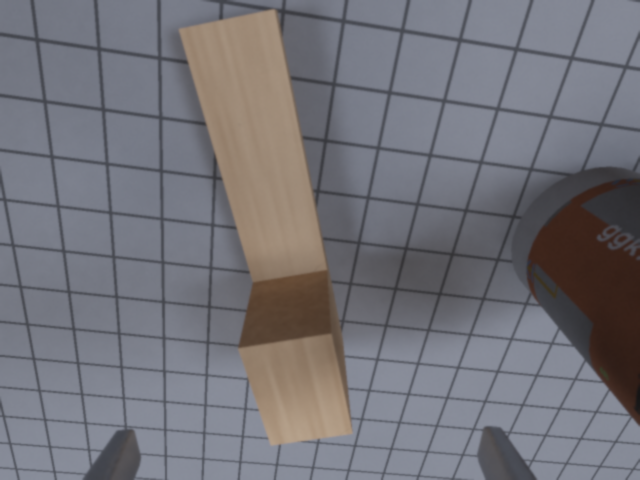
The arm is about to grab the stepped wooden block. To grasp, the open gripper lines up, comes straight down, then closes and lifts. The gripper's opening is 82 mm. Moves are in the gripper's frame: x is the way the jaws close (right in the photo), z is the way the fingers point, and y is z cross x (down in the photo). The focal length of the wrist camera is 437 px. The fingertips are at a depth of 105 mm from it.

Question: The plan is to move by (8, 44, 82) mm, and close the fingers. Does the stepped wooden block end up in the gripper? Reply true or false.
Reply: true
